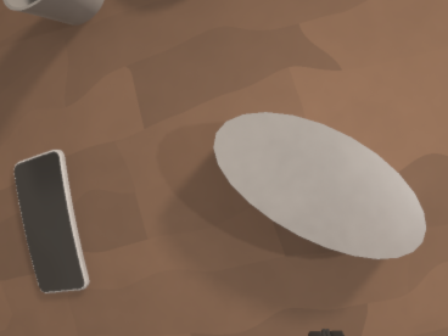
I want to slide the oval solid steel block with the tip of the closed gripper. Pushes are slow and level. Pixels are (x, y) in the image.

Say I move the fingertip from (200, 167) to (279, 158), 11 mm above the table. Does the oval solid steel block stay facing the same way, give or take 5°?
No.
